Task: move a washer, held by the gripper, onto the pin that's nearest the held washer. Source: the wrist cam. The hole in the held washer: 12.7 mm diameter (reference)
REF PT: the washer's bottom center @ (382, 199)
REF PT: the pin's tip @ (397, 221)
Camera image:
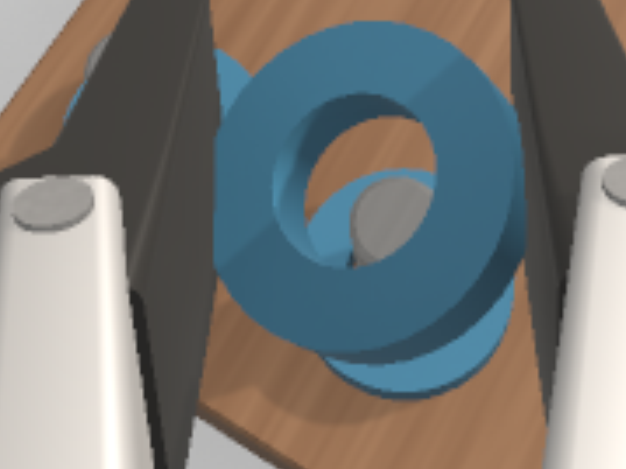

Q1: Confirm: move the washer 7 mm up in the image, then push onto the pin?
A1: Not yet. Tilt the washer's back end 19.0 degrees right, pivoting on its bottom. Then make that move, and push it straight on.
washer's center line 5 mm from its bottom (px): (356, 181)
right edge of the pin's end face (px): (439, 221)
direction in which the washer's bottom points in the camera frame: [0.38, 0.42, 0.82]
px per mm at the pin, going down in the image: 10.3
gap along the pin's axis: 32 mm
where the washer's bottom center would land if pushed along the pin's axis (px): (395, 295)
